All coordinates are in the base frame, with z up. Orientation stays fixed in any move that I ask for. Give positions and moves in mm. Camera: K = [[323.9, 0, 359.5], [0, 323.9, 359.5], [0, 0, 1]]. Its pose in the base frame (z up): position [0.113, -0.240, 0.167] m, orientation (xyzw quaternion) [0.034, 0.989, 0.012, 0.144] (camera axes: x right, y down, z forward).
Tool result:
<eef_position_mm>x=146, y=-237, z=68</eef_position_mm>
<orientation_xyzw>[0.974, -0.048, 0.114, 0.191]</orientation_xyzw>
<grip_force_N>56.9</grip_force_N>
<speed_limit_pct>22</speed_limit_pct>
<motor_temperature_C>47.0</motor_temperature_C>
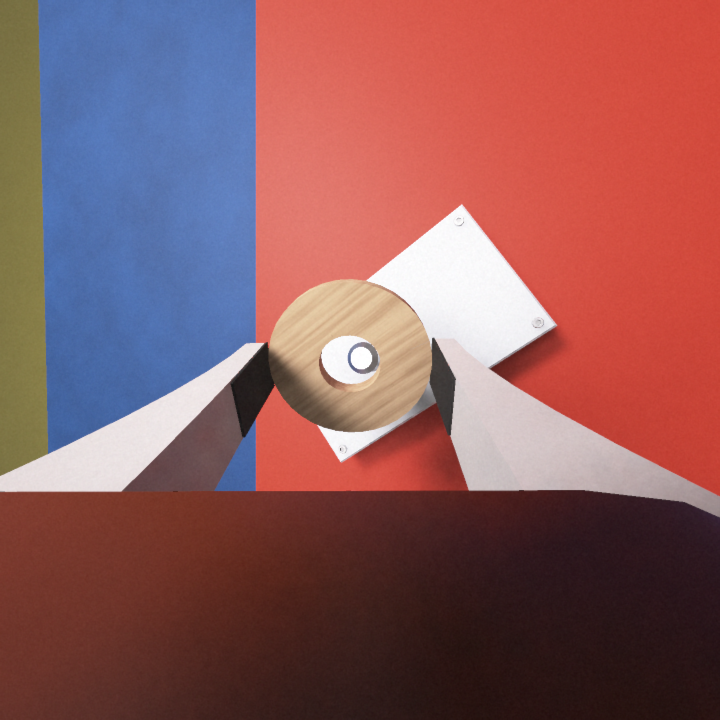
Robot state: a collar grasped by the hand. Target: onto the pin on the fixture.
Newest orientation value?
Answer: [0.974, -0.048, 0.114, 0.191]

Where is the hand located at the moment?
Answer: x=146, y=-237, z=68

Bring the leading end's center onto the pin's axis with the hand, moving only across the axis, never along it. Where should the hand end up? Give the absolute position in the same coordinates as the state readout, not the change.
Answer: x=146, y=-236, z=68
